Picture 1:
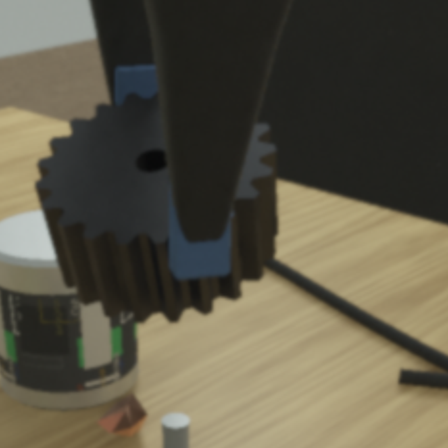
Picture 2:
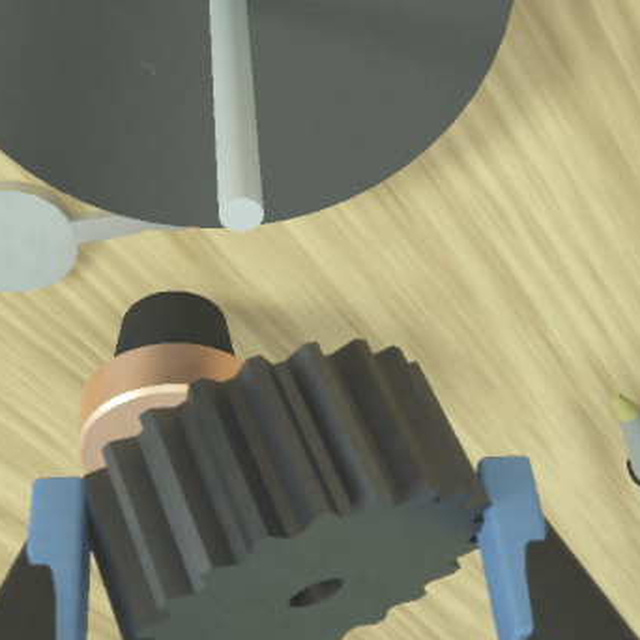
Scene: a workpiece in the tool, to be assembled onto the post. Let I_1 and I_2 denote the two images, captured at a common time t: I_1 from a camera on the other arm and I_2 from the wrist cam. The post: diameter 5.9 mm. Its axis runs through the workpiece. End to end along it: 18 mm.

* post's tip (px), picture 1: x=175, y=420
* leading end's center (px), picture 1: x=166, y=242
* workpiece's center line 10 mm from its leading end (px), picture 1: x=159, y=198
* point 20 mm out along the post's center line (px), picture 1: x=174, y=332
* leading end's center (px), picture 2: x=255, y=450
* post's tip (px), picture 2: x=241, y=215
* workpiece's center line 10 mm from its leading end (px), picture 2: x=288, y=527
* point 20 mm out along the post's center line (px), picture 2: x=248, y=324
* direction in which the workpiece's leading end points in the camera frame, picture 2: [-0.36, -0.80, 0.48]
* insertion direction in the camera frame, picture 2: [-0.05, -0.74, 0.67]
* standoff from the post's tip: 38 mm
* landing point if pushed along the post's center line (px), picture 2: x=241, y=222
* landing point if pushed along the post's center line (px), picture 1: x=169, y=420
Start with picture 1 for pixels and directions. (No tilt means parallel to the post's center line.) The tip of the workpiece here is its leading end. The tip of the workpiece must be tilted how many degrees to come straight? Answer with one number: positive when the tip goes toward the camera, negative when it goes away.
+20°
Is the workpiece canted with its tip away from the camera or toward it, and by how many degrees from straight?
Tip away from the camera, 20°
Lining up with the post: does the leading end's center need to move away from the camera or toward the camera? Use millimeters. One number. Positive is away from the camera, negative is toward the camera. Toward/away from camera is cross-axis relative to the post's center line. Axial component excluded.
0
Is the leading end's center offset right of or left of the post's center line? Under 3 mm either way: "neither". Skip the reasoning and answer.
neither
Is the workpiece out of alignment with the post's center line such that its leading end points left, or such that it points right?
right
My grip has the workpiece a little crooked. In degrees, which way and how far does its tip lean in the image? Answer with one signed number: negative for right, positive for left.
-7°
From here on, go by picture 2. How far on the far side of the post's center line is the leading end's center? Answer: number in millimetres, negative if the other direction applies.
1
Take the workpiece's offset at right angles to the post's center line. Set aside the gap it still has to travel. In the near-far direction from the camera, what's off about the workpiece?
It's too far from the camera.
